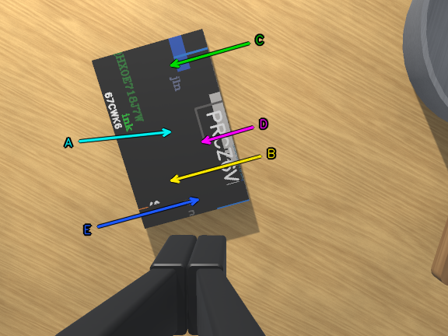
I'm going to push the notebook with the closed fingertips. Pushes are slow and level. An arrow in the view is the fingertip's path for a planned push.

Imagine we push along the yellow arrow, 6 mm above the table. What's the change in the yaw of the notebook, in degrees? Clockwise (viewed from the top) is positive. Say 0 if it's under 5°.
38
